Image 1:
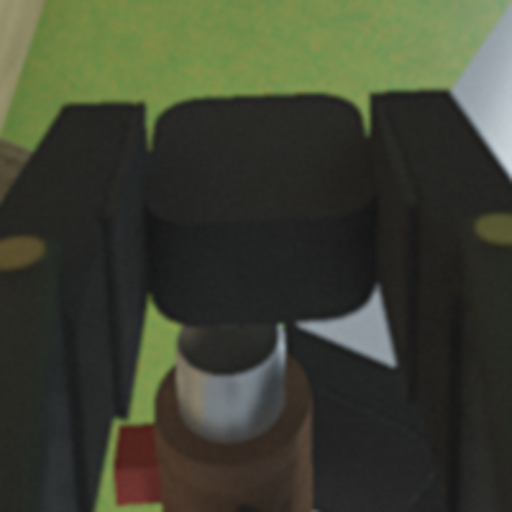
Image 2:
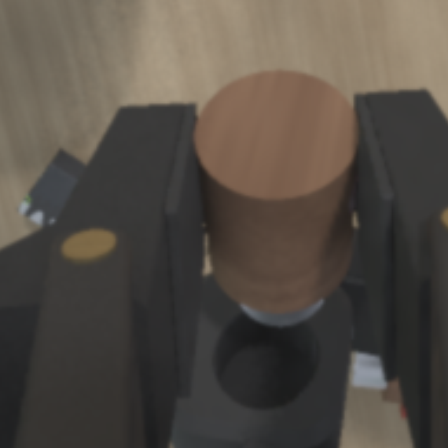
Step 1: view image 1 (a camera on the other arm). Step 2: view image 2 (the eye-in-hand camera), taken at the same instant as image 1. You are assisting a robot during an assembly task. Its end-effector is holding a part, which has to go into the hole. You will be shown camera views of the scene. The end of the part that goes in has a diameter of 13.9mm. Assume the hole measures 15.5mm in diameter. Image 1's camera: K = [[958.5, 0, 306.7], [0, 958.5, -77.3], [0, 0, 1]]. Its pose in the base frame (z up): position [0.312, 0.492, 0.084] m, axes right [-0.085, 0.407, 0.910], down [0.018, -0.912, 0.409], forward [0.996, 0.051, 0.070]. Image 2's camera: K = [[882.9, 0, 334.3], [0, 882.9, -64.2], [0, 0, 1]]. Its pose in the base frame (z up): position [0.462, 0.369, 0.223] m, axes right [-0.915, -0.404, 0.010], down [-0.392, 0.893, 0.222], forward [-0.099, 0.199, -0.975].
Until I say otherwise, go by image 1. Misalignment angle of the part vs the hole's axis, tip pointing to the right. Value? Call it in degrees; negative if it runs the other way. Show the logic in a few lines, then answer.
Tip at x=228, y=336
20 mm back along its center line: x=235, y=454
If it were straight, that would be at x=234, y=453
The difference has a component of 0.6 px to the right
At about 7.44 px/mm, that's 0.6 / 7.44 = 0.1 mm
Its tail end leans asin(0.1 / 20) = 0° that way
Answer: 0
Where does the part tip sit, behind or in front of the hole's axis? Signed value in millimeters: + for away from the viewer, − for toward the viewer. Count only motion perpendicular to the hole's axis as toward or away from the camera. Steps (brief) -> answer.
Image 1: tip at x=228, y=336, hole at x=274, y=263
Image 2: tip at x=281, y=284, hole at x=266, y=354
Let g be the gap along the axis, d the offset away from image 1's camera, and s the offset to the right in image 1
s ≈ -6.1 mm
In image 1 it looks 8.5 mm out along the axis: 0.77 g - 0.64 d - 0.02 s = 8.5
In image 2 it looks 3.1 mm across the axis (right is positive): -0.96 d - 0.28 s = 3.1
Solving: g = 9.7 mm, d = -1.5 mm
Answer: -1.5
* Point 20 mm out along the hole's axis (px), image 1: x=277, y=386
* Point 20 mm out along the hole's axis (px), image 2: x=261, y=281
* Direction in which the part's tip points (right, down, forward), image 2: [-0.02, 0.79, 0.61]
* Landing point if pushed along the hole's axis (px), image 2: x=283, y=318
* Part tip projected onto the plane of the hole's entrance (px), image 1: x=226, y=274
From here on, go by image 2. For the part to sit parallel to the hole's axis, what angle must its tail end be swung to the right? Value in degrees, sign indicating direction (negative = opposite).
-1
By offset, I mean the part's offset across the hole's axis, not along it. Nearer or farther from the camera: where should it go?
nearer
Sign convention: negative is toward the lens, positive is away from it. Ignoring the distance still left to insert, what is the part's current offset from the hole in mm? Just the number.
5.6
